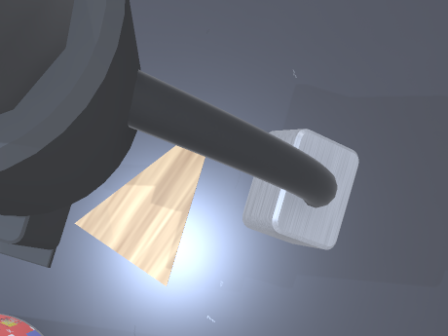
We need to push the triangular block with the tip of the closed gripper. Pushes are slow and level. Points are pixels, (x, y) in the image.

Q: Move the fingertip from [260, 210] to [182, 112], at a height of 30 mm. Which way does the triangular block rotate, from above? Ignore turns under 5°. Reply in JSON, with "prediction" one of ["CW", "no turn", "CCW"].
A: {"prediction": "CCW"}

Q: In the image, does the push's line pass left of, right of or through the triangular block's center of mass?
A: Right of it
